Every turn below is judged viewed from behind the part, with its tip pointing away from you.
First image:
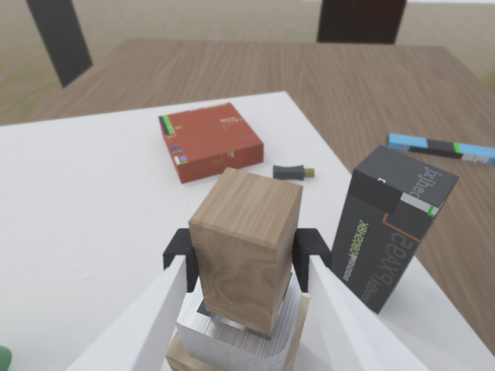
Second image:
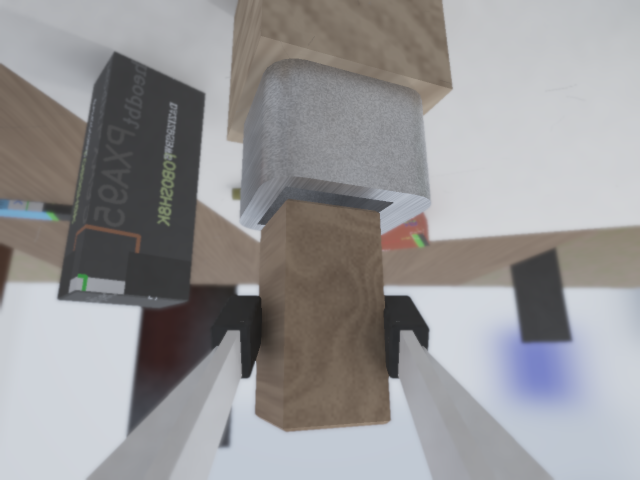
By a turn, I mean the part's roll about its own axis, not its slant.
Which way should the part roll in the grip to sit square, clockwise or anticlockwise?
anticlockwise
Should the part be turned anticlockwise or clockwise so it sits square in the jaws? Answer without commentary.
anticlockwise
